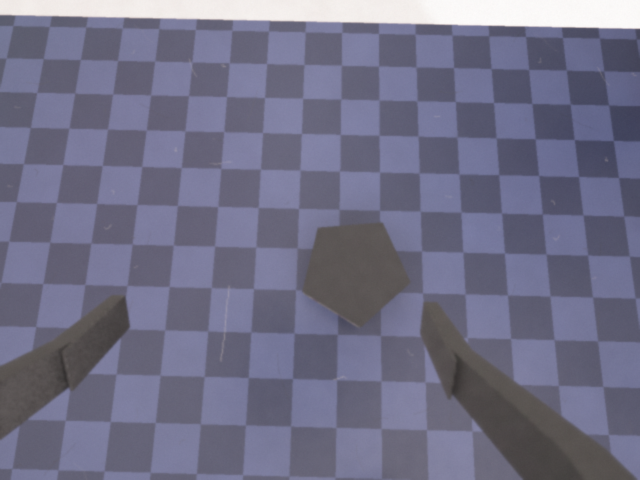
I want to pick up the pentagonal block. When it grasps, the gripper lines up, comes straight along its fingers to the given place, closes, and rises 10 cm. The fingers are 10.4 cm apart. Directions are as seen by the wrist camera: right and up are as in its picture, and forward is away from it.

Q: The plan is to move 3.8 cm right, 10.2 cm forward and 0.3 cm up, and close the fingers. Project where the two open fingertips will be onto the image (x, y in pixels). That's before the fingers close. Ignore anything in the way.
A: (271, 275) and (440, 279)

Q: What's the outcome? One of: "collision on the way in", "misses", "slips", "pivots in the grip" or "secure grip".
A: secure grip

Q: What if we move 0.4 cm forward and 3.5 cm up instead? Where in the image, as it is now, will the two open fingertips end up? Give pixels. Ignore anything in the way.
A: (133, 213) and (418, 218)

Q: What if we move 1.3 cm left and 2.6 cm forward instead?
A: (127, 300) and (374, 305)
